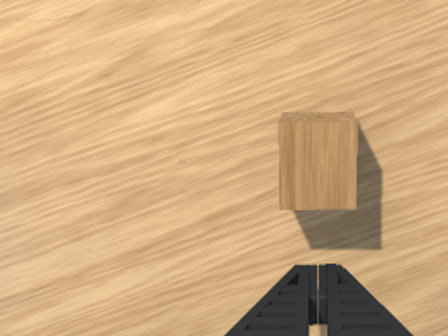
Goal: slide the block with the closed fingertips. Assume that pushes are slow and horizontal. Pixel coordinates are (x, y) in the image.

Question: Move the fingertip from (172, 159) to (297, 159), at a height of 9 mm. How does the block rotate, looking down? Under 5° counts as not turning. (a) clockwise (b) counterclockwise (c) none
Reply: c
